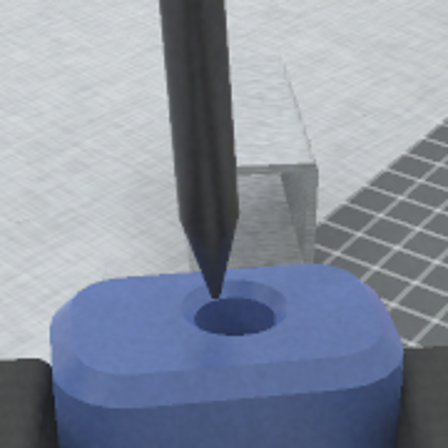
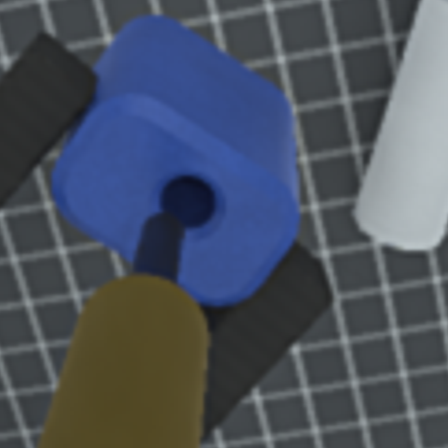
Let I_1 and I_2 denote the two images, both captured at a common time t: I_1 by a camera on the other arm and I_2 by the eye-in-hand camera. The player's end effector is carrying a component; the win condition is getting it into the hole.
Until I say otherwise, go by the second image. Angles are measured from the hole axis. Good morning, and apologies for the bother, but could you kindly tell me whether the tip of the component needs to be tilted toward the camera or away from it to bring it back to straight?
Toward

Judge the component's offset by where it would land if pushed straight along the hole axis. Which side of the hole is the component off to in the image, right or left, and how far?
Left, 2.4 mm
